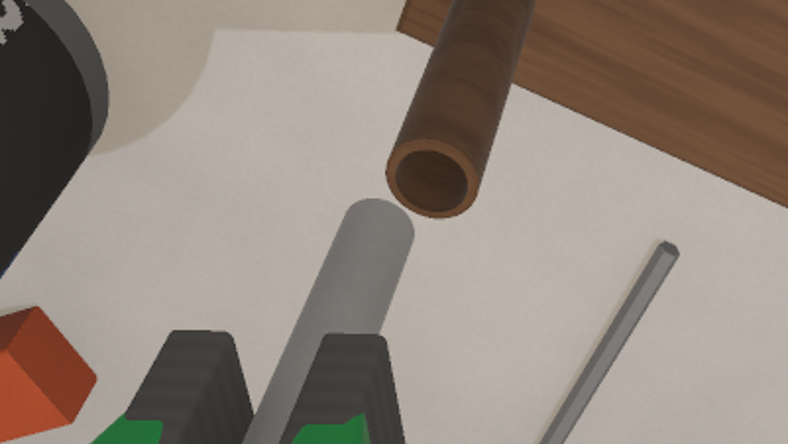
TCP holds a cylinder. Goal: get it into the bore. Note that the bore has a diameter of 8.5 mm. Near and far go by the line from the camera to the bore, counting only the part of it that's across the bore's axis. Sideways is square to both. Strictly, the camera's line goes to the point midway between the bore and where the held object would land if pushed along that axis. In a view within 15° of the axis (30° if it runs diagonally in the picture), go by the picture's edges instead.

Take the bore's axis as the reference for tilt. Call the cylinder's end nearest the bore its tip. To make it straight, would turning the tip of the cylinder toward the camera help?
Yes
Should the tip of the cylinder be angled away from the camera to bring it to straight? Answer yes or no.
no
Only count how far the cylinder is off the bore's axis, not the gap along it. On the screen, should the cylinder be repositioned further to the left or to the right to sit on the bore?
It should be repositioned further to the right.
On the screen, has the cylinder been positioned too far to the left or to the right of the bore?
It has been positioned too far to the left.
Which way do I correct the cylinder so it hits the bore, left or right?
right
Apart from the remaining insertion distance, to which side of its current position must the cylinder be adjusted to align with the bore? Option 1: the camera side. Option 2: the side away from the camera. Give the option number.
2
